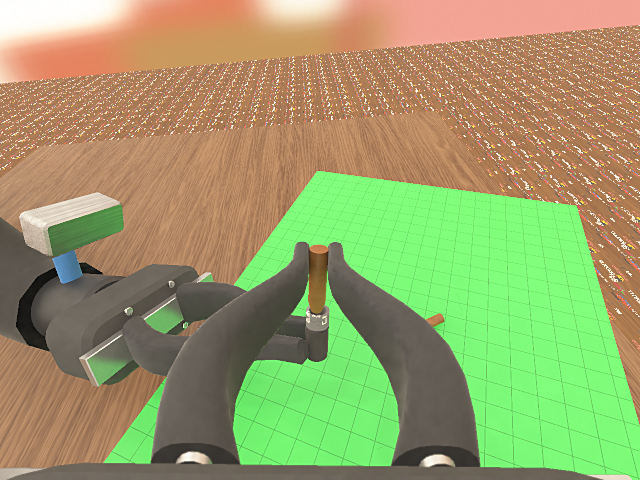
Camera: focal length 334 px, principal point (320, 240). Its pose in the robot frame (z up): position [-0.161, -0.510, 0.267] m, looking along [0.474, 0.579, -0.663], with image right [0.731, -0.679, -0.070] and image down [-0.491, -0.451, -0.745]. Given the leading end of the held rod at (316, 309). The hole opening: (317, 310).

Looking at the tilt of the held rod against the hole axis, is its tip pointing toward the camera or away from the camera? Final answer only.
away
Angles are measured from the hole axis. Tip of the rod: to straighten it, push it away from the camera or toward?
Toward
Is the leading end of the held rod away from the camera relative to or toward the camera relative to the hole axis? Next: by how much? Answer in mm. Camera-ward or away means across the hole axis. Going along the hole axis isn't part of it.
toward, 3.3 mm
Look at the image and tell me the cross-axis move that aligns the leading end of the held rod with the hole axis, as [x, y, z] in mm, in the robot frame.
[2.5, 1.9, -1.1]
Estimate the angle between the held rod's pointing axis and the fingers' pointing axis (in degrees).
85°
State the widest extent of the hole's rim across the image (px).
18 px
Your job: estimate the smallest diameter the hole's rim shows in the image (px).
10 px
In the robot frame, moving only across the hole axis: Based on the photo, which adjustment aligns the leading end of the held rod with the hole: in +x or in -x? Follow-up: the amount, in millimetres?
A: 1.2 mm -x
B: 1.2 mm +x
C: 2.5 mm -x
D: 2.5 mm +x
D
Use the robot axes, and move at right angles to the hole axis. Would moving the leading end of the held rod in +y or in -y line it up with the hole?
+y
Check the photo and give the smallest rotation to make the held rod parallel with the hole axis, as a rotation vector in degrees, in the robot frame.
[-3, 1, 1]
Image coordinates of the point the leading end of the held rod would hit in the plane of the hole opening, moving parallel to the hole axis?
(316, 314)
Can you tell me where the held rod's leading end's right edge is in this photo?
(322, 310)
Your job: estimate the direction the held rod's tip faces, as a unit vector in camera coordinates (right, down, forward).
[-0.04, 0.90, 0.44]
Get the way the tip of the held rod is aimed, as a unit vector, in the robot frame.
[-0.26, -0.12, -0.96]
